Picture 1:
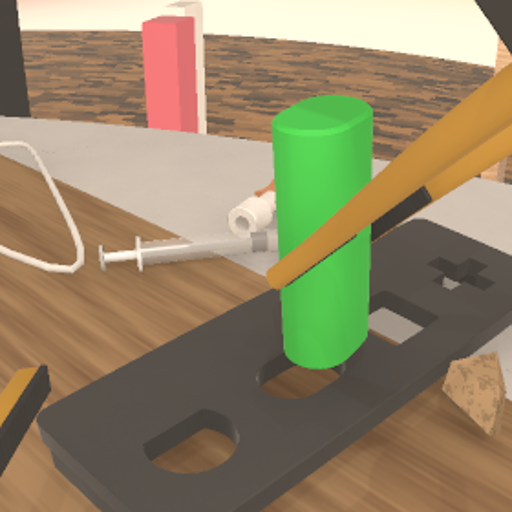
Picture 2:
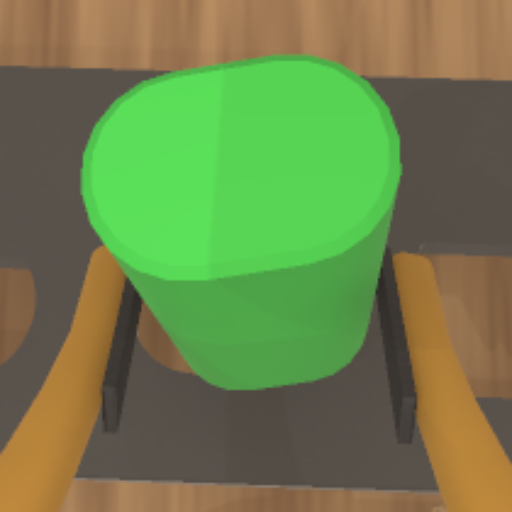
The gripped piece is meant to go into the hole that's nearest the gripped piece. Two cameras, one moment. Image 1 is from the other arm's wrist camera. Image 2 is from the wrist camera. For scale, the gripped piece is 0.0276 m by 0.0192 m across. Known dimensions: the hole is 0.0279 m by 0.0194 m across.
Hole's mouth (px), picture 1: (301, 370)
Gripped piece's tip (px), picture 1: (326, 342)
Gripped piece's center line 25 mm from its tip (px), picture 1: (325, 266)
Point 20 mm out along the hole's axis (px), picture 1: (302, 311)
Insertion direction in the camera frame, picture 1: [-0.01, 0.77, 0.64]
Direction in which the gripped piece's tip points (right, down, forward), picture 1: [0.04, 0.74, 0.67]
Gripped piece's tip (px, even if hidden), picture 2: (271, 321)
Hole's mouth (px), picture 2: (223, 310)
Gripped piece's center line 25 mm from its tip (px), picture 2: (263, 280)
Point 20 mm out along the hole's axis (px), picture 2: (221, 281)
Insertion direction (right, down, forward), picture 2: [0.02, 0.22, 0.98]
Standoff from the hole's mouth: 8.0 mm
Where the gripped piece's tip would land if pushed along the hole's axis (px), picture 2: (270, 331)
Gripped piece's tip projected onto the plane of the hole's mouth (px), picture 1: (325, 364)
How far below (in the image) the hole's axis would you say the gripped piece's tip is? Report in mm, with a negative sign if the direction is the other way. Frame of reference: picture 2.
3.2
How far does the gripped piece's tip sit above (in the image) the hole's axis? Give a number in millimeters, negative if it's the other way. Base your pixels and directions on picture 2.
-3.2
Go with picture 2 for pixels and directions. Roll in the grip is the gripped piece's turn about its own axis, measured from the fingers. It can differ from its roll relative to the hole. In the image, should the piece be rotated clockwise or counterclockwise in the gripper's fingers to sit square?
clockwise
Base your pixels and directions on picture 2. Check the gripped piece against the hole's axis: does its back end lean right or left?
Left
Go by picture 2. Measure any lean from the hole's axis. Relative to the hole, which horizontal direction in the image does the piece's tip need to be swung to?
Left
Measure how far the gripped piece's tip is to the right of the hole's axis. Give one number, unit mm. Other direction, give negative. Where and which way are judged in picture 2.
7.0
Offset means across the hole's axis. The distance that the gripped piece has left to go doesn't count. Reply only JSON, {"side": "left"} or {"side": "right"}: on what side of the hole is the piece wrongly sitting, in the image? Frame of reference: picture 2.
{"side": "right"}
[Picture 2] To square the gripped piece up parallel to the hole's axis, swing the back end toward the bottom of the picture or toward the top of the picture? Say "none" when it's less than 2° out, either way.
none
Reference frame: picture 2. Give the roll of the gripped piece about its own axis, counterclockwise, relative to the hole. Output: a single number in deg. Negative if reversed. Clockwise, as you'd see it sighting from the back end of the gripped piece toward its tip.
10
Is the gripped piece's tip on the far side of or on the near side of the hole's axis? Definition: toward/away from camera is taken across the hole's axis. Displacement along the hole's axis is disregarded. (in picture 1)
Far side
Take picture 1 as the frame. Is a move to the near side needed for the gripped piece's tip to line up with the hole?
Yes
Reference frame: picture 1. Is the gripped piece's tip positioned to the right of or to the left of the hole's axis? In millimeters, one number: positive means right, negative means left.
6.9
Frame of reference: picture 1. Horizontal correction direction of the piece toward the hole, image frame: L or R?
L
